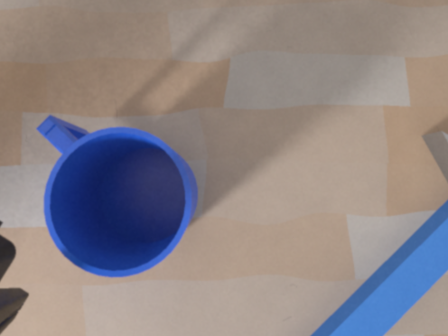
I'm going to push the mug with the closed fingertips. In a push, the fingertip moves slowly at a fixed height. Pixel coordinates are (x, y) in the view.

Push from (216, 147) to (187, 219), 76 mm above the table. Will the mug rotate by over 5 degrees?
Yes.
